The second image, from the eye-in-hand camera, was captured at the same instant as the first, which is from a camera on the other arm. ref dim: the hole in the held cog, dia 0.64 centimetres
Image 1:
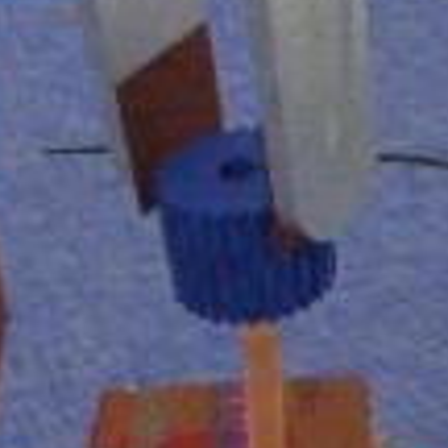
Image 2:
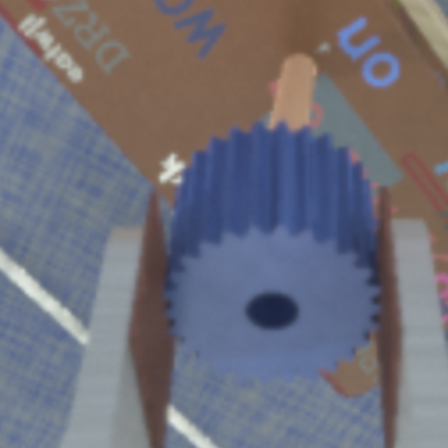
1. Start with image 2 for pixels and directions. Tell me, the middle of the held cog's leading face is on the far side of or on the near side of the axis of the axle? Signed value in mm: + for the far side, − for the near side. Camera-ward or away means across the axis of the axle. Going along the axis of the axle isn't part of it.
0.0

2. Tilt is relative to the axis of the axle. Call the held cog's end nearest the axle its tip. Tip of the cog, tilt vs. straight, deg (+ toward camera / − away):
11°
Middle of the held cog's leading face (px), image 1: x=255, y=277
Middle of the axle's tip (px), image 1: x=259, y=330
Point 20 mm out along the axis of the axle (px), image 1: x=251, y=215
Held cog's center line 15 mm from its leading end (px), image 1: x=242, y=199
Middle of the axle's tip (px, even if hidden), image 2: x=280, y=173
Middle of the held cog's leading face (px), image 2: x=274, y=203
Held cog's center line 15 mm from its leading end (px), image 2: x=272, y=280
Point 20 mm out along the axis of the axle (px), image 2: x=267, y=243
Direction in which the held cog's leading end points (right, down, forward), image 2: [0.00, -0.70, 0.71]
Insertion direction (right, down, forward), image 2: [0.07, -0.55, 0.83]
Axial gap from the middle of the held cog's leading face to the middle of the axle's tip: 9.2 mm
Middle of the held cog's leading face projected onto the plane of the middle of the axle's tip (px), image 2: x=280, y=173
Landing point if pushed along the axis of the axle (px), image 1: x=259, y=330
